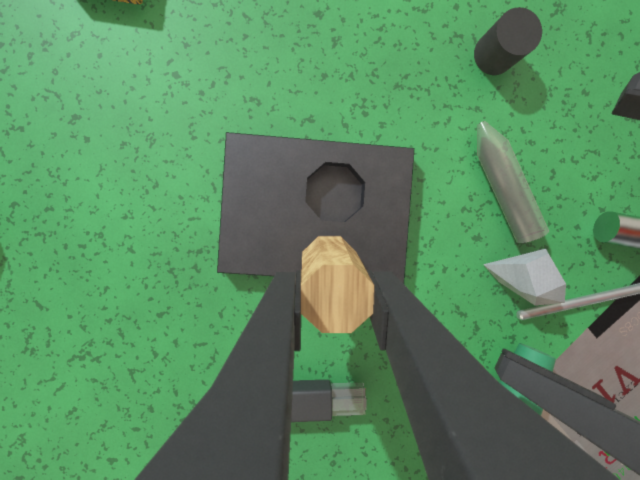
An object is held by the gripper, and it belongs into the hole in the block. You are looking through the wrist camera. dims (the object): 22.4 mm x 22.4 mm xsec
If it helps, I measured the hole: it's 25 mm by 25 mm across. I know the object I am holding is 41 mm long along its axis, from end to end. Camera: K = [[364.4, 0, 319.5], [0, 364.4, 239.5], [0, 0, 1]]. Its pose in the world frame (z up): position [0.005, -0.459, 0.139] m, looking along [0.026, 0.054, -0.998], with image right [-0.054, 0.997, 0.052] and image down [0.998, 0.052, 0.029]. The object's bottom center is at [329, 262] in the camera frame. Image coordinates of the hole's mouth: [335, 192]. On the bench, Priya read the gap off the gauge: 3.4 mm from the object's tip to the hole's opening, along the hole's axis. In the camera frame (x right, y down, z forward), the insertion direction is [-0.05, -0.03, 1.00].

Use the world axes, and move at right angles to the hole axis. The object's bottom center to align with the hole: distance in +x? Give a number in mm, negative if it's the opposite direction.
-30
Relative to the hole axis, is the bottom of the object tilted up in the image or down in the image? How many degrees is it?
11° up
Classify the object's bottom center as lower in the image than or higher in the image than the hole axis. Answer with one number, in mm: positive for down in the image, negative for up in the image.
30
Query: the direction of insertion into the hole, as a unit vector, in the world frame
[0.00, 0.00, -1.00]
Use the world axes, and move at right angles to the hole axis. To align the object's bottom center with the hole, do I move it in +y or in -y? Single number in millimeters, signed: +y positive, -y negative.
1
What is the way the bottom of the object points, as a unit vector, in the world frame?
[-0.19, 0.00, -0.98]
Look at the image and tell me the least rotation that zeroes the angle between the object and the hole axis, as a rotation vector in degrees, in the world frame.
[0, -11, 0]
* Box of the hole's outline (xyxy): [305, 162, 365, 221]
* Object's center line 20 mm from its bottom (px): [332, 277]
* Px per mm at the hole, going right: 2.3
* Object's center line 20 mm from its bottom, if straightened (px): [333, 267]
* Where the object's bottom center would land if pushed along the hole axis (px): [328, 261]
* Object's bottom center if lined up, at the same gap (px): [336, 191]
